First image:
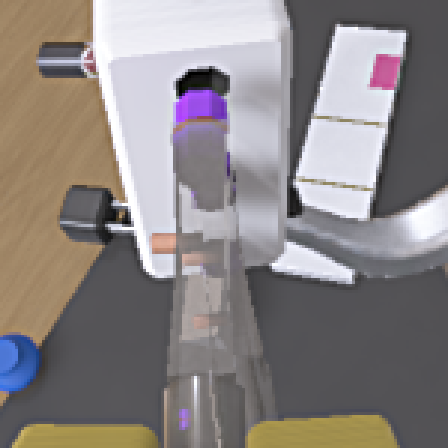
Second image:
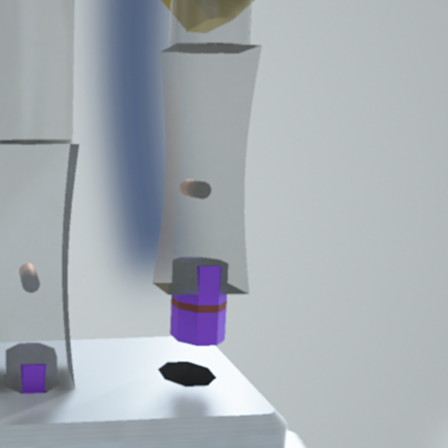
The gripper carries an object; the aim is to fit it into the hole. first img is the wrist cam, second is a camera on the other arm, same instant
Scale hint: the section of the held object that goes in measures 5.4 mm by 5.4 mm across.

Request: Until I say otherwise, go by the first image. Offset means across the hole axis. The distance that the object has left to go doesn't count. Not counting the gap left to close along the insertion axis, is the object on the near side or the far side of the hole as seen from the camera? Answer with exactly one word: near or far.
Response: near
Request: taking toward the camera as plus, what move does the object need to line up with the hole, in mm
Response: -1 mm
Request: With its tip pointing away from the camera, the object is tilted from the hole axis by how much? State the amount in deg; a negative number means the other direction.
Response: +1
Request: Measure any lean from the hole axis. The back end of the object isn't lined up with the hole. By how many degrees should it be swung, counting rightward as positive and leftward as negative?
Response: +6°
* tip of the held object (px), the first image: (201, 107)
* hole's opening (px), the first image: (202, 86)
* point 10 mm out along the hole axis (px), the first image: (213, 159)
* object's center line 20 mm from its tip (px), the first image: (203, 275)
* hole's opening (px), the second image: (186, 373)
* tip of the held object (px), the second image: (196, 338)
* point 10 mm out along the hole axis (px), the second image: (191, 287)
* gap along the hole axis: 4 mm
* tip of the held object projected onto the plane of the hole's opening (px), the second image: (195, 370)
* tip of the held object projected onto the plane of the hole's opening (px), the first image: (197, 79)
